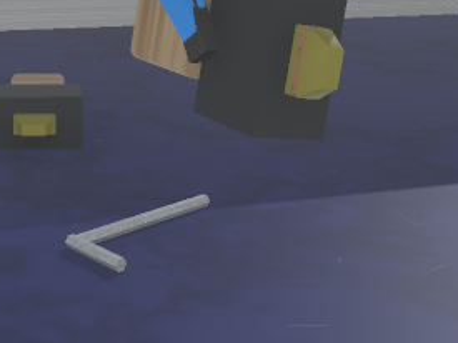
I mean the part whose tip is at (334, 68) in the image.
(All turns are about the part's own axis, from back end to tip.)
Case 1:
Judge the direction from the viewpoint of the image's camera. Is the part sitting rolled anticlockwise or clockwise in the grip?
Clockwise

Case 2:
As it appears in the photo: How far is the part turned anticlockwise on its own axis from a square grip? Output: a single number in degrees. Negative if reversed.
-7.1

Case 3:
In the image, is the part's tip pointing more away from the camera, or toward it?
Toward

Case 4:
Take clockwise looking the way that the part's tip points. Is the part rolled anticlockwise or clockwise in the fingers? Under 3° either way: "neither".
Anticlockwise

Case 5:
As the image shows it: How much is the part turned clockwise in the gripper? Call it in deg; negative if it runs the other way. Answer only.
7.1
